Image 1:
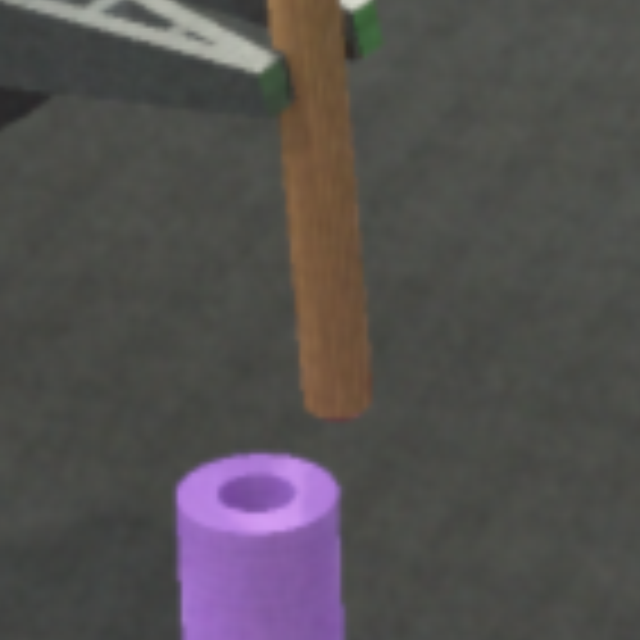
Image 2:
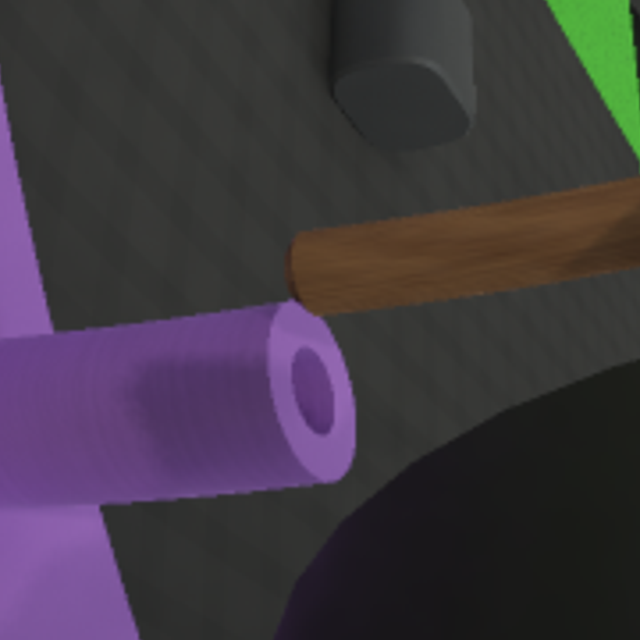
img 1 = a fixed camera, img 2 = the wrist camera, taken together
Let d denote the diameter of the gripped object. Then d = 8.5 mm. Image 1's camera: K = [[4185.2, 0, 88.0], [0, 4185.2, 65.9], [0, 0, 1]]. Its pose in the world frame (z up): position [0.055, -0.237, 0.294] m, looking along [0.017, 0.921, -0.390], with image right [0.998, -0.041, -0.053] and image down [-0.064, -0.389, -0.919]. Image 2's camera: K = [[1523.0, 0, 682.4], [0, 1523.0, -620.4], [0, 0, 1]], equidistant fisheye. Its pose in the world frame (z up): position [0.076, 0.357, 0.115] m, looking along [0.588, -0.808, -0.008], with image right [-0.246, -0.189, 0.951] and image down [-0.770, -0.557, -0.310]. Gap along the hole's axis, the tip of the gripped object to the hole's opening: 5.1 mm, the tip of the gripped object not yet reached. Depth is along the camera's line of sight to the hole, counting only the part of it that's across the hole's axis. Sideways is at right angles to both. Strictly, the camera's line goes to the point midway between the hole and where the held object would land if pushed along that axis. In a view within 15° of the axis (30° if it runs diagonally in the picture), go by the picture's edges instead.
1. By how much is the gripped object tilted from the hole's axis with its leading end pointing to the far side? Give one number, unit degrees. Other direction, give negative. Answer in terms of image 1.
+2.5
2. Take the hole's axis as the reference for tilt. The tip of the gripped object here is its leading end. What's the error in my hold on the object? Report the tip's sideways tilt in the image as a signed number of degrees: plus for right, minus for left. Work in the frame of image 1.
2.6°
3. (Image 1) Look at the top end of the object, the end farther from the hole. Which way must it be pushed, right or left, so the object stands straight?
Right
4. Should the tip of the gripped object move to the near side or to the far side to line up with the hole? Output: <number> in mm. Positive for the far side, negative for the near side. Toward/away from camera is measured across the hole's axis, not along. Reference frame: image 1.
-11.0
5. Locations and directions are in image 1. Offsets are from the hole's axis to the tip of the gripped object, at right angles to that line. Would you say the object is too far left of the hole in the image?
No
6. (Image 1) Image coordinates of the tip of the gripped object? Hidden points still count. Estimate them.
(339, 410)
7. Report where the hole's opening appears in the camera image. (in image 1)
(256, 493)
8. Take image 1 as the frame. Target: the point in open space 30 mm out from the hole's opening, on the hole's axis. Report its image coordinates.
(247, 269)
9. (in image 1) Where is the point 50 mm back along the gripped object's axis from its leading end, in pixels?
(308, 43)
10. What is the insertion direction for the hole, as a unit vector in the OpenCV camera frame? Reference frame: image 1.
[0.05, 0.92, 0.39]
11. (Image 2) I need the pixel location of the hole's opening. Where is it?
(313, 390)
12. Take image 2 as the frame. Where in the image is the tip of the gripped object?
(295, 275)
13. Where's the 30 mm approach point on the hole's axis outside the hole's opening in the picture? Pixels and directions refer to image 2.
(599, 338)
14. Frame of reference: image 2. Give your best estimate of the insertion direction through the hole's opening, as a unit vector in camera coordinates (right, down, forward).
[-0.95, 0.31, 0.01]
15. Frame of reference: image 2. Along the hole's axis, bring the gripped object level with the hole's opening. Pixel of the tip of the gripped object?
(248, 283)
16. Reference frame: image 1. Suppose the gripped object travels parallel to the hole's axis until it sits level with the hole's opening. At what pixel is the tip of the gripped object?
(340, 447)
